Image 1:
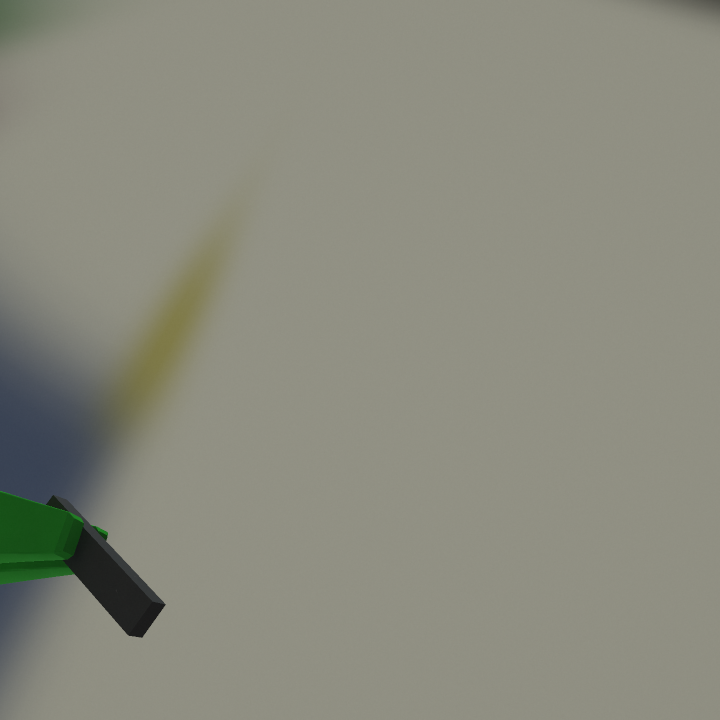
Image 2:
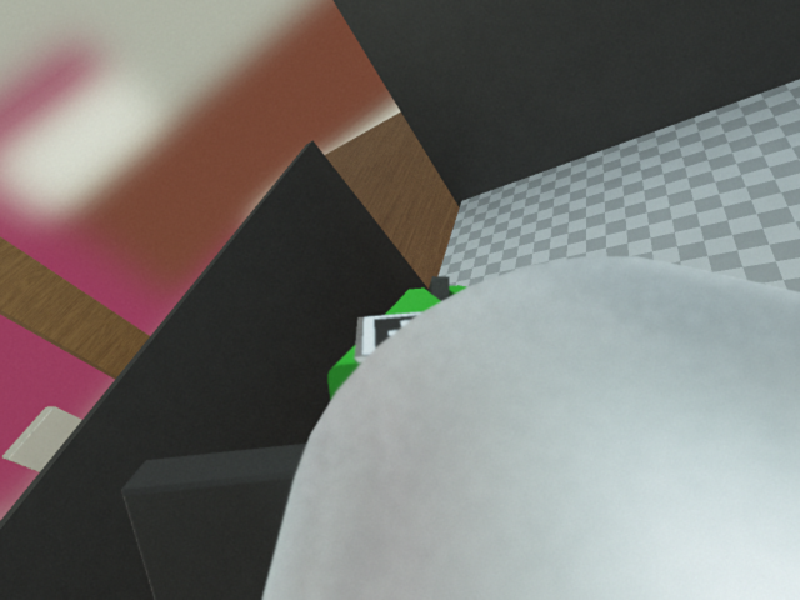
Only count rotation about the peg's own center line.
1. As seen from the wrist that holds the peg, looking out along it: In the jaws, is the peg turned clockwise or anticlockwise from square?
clockwise
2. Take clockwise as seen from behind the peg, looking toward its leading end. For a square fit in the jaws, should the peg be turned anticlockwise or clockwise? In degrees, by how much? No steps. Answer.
7 degrees anticlockwise
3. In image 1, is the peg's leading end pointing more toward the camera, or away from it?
toward
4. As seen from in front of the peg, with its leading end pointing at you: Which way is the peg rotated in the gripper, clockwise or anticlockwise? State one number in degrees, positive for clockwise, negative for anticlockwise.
-7
